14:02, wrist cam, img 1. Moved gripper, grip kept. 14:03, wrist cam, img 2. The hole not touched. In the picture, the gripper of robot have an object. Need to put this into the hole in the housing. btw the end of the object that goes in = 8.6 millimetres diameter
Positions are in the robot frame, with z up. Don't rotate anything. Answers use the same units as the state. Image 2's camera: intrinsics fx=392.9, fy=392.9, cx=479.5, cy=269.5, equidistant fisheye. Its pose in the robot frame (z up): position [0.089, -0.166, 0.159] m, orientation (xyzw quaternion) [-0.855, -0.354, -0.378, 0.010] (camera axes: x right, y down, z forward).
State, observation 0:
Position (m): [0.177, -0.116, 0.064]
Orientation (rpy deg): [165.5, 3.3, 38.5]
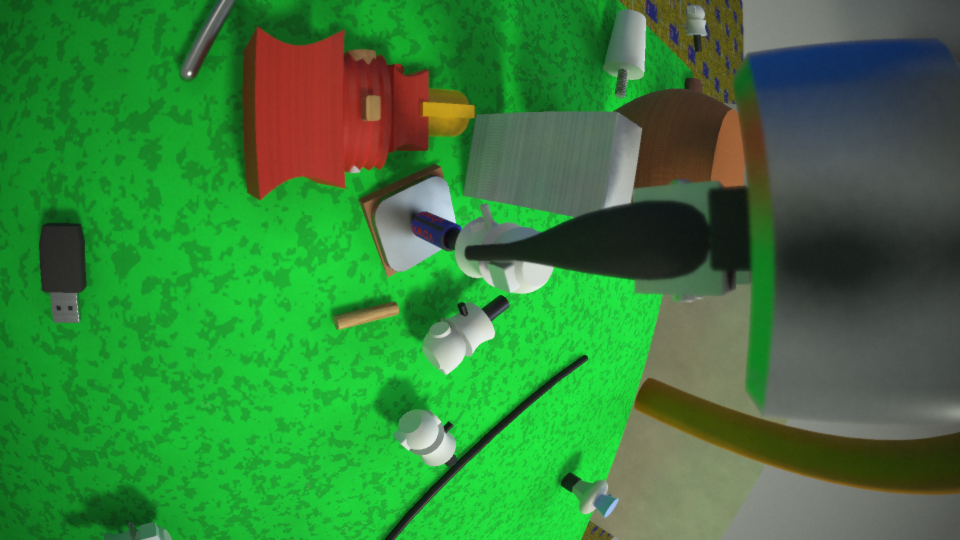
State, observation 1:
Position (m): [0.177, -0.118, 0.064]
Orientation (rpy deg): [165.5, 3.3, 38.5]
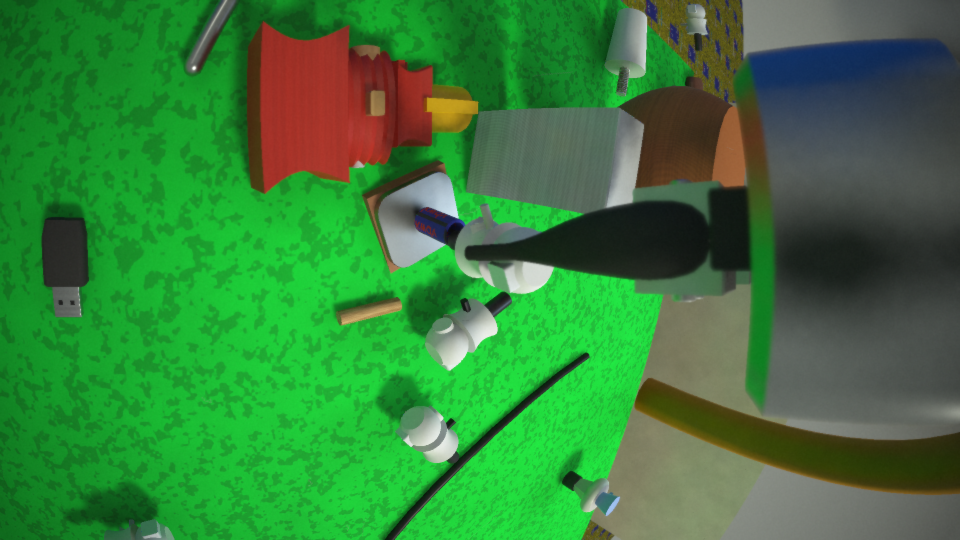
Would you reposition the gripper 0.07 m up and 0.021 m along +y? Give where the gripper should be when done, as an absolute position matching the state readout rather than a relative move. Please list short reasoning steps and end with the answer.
Now at [0.177, -0.118, 0.064]
Move by [0.000, 0.021, 0.070]
x: 0.177 + 0.000 = 0.177
y: -0.118 + 0.021 = -0.097
z: 0.064 + 0.070 = 0.134
=> [0.177, -0.097, 0.134]
